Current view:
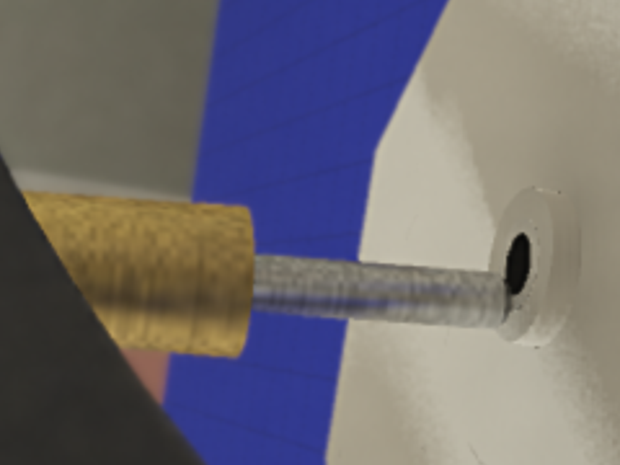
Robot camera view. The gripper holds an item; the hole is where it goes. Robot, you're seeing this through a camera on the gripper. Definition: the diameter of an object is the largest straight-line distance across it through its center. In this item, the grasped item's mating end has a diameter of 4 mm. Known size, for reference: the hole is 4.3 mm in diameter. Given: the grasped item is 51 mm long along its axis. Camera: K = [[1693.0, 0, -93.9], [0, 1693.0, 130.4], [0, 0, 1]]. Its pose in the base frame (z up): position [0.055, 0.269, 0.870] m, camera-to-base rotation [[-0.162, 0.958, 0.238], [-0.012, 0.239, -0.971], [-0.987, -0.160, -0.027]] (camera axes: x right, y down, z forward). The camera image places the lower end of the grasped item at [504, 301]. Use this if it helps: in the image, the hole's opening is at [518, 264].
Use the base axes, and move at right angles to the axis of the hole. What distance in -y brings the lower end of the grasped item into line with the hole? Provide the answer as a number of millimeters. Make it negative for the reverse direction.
0.0
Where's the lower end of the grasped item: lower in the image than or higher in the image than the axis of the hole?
Lower
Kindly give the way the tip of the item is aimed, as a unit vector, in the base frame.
[-0.10, 0.03, -0.99]
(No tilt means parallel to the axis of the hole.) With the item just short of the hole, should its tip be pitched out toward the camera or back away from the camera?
Back away from the camera
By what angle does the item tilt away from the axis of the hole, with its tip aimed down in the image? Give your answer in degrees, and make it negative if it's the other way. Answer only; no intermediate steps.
-5
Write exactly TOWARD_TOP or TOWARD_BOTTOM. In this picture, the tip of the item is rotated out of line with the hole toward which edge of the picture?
TOWARD_TOP
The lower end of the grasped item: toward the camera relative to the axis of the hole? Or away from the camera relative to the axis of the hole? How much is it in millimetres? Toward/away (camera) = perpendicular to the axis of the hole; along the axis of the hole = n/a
0.8 mm away
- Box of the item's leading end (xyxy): [497, 281, 511, 322]
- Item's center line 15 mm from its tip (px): [283, 284]
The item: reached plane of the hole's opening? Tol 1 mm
Yes
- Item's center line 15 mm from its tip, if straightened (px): [288, 267]
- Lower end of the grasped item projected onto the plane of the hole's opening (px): [508, 302]
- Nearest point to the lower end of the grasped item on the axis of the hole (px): [514, 263]
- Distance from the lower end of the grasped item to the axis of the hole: 2.8 mm
